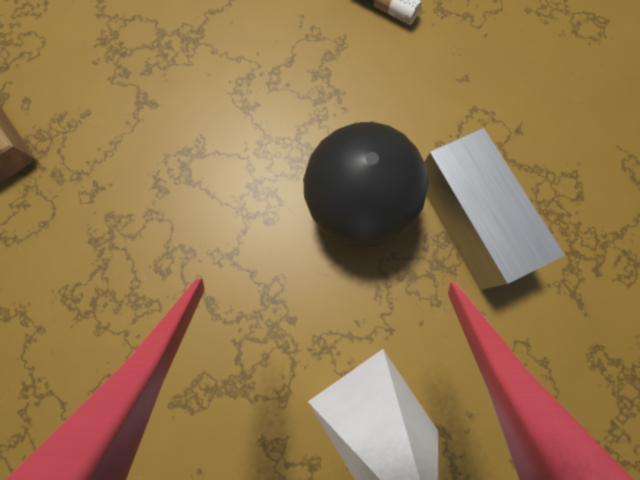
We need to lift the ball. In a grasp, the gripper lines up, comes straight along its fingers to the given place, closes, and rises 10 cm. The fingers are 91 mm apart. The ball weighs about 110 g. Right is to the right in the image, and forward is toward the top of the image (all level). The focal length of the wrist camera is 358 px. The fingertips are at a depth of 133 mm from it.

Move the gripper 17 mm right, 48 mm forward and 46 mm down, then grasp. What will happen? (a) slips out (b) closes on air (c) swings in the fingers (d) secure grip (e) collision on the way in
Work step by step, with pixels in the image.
Open fingertips: (271, 202) and (444, 204)
Their height above the table: 52 mm
Way in: clear.
The fingers overlap it by 12 mm from their tips.
They meet a corner or a slope.
That's too steep for friction to hold.
Answer: a
